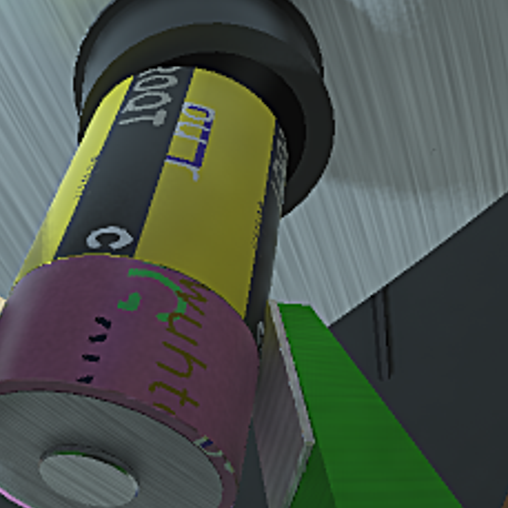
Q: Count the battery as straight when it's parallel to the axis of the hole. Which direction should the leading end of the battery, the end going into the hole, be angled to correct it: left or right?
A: left

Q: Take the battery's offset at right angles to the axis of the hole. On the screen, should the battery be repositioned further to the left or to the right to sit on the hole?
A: It should be repositioned further to the right.

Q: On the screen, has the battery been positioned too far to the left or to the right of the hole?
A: It has been positioned too far to the left.

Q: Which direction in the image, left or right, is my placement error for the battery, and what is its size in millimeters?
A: Left, 4 mm

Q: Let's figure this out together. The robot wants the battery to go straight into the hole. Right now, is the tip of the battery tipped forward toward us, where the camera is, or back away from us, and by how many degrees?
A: Forward toward us, 2 degrees.

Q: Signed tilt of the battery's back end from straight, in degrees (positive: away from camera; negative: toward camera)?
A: +2°

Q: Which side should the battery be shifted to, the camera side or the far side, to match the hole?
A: The far side, 1 mm.

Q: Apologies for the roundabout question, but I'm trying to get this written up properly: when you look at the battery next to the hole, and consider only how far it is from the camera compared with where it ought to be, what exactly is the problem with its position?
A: It's too close to the camera
